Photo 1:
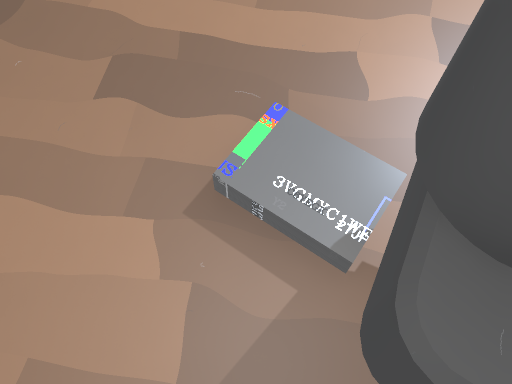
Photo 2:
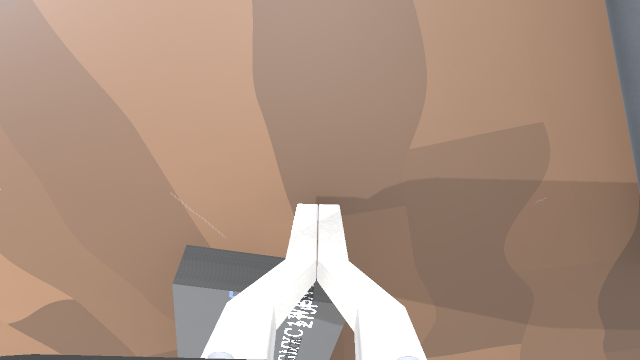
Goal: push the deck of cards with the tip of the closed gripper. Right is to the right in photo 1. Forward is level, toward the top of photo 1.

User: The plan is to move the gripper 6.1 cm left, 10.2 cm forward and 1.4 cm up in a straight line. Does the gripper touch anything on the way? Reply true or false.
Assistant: true
